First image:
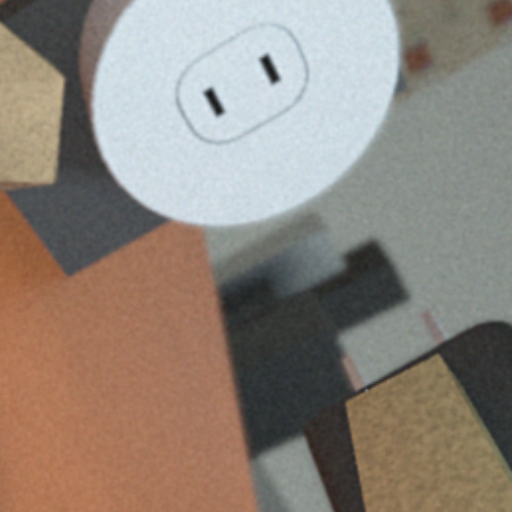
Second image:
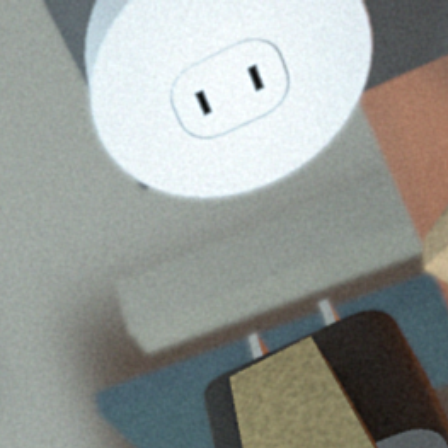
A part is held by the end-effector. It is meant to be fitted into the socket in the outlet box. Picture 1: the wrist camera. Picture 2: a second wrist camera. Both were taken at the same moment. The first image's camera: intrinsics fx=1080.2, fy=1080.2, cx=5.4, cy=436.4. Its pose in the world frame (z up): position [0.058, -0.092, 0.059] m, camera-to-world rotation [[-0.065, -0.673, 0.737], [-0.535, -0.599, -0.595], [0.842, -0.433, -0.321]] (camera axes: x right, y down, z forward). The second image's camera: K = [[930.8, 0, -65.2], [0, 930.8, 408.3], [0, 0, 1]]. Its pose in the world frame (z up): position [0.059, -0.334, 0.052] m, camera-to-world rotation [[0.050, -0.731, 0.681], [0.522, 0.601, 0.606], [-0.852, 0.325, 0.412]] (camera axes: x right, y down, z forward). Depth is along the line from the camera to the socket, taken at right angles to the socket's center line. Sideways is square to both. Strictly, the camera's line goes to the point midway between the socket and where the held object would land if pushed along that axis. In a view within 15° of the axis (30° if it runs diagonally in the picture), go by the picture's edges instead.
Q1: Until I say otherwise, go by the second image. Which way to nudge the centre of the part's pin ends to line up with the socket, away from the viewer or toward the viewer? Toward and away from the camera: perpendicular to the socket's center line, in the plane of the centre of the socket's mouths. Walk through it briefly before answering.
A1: The second image: leading end at (293, 327), socket at (229, 90)
The first image: leading end at (392, 345), socket at (241, 85)
Let g be the gap along the axis, d the offset away from the second image's camera, and s the offset to the right in the second image
s ≈ -2.2 mm
In the second image it looks 41.6 mm out along the axis: 0.51 g + 0.86 d + 0.01 s = 41.6
In the first image it looks 44.4 mm out along the axis: 0.48 g - 0.87 d - 0.06 s = 44.4
Solving: g = 86.7 mm, d = -3.0 mm
Answer: Away
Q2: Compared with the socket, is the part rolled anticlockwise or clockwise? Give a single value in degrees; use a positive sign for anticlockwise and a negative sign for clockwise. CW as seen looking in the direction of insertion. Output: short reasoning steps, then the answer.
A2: Across its leading end, its midline runs from (255, 345) to (333, 309)
Matched to the socket, that would run from (253, 342) to (335, 312)
So it's rolled about 7° anticlockwise
Answer: 7
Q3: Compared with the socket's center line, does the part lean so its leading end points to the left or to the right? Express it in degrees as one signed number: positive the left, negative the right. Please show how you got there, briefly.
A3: Leading end at (293, 327)
10 mm back along its center line: (306, 366)
If it were straight, that would be at (306, 368)
The difference has a component of 0.6 px to the right
At about 6.45 px/mm, that's 0.6 / 6.45 = 0.1 mm
Its back end leans asin(0.1 / 10) = 1° that way, so its leading end points to the left
Answer: 1
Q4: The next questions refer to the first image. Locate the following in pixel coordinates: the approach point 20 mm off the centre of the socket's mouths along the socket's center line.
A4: (265, 130)
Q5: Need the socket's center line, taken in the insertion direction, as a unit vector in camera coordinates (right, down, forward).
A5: [-0.07, -0.67, 0.74]
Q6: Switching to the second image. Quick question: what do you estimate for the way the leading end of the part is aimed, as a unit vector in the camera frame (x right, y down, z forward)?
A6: [0.06, -0.70, 0.71]
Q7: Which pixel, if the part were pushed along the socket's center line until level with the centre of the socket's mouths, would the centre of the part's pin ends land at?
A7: (216, 83)
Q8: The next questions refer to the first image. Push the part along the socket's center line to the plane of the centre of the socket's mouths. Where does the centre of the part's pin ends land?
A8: (256, 93)
